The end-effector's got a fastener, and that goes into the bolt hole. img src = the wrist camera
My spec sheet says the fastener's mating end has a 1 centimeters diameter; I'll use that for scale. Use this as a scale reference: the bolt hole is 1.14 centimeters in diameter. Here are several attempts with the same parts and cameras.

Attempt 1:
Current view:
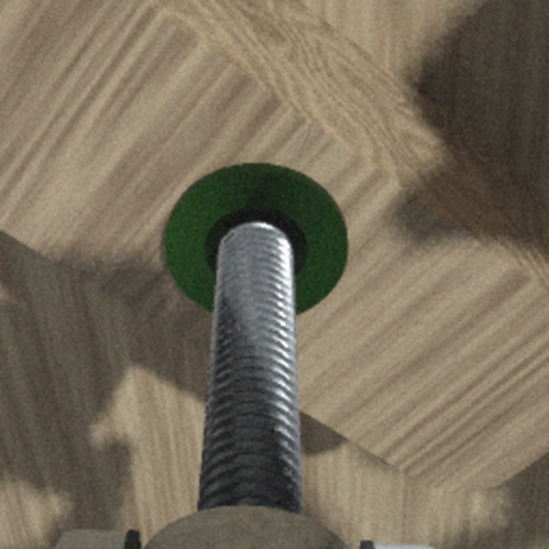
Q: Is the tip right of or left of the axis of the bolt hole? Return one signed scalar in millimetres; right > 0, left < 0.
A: 0

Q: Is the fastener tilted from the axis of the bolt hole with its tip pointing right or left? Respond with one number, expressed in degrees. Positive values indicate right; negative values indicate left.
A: 0

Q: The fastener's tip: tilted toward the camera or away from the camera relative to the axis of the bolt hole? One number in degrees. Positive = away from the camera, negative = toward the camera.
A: 0
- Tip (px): (256, 251)

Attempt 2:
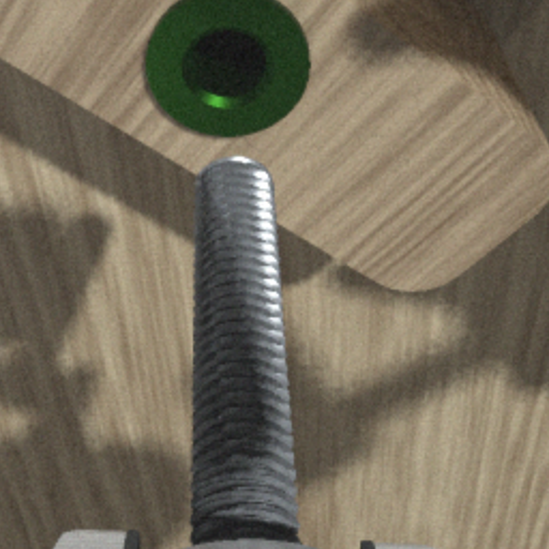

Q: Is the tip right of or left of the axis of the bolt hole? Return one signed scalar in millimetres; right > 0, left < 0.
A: +1

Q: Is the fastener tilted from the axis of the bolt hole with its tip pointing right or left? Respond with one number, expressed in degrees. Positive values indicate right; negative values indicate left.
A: -2

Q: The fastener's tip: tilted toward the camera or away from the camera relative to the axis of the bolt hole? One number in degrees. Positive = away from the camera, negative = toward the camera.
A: -7
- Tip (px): (234, 182)

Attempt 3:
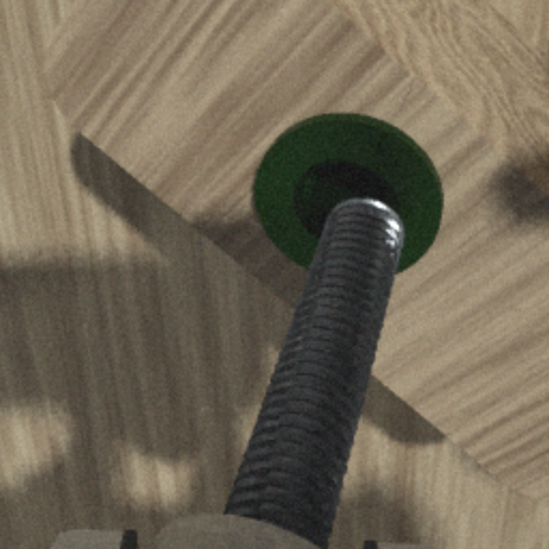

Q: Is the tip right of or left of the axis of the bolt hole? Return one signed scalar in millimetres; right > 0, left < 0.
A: +3

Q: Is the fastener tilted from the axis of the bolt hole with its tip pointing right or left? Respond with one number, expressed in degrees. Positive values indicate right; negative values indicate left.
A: 0

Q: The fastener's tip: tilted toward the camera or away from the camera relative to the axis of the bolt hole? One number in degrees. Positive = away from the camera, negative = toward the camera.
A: -6
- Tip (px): (366, 227)

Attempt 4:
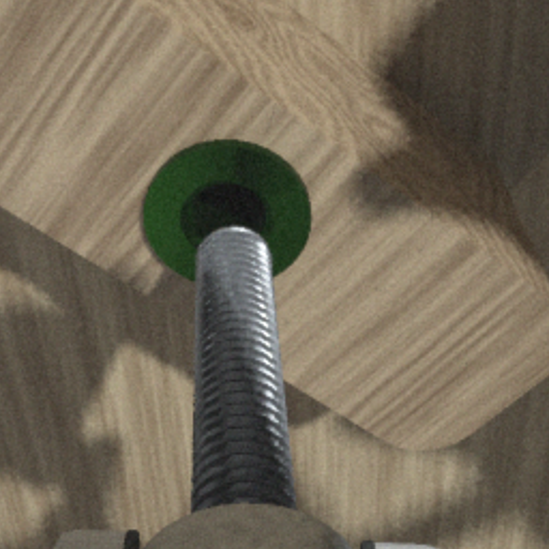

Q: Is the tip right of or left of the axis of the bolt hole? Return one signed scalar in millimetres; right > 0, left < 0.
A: +1

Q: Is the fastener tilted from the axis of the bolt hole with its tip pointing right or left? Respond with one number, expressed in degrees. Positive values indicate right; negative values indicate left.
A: -3

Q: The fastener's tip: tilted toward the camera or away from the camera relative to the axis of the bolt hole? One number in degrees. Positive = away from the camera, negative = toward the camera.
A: +1
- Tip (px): (233, 256)

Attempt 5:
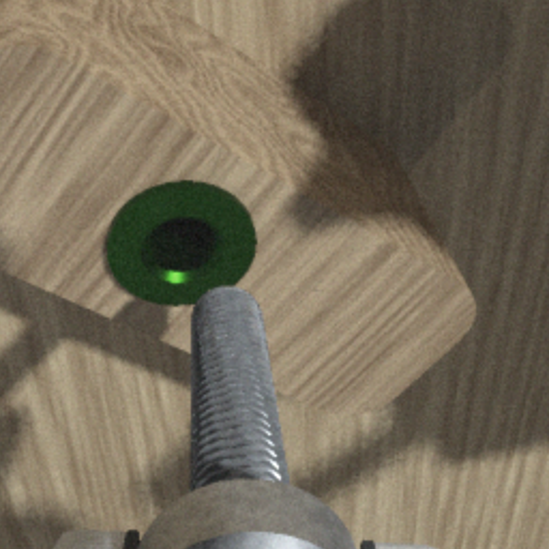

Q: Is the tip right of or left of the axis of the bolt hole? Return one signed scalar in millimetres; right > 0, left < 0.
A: +5

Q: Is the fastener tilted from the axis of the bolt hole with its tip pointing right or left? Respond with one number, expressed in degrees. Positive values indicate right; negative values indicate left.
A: +3

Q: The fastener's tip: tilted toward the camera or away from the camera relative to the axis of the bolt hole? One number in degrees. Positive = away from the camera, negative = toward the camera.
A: +18
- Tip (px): (226, 317)

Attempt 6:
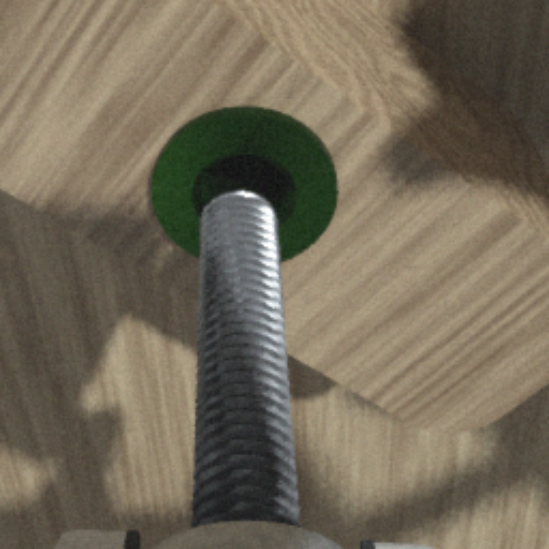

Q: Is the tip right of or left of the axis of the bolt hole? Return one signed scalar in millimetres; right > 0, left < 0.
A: -1

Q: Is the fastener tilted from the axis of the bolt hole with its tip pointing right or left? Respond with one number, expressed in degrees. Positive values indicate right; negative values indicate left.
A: -1

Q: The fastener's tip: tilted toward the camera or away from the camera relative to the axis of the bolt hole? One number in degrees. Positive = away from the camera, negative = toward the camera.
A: -3
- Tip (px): (239, 219)

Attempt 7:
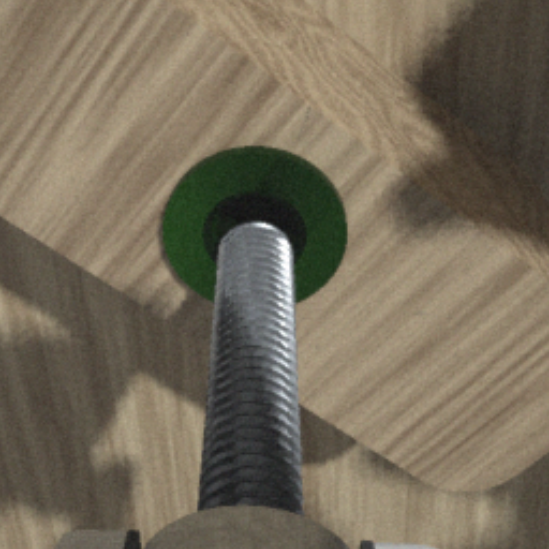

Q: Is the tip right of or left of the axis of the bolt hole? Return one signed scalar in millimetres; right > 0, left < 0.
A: 0

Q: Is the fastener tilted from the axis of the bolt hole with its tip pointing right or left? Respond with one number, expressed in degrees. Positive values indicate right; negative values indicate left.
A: 0

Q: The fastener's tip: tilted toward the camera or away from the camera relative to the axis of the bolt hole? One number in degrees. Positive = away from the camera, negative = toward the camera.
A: -2
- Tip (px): (256, 251)

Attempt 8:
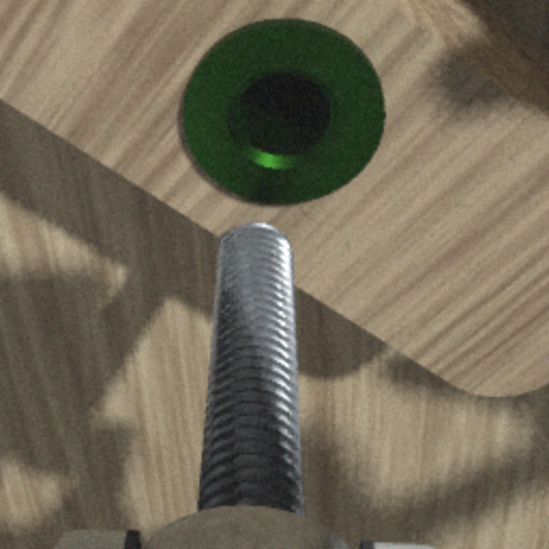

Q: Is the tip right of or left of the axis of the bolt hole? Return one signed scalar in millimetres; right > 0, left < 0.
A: -3

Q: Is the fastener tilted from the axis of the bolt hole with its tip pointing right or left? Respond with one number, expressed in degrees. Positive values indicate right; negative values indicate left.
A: 0

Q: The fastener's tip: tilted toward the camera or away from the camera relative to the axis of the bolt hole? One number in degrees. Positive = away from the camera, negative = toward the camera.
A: +2
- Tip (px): (256, 251)
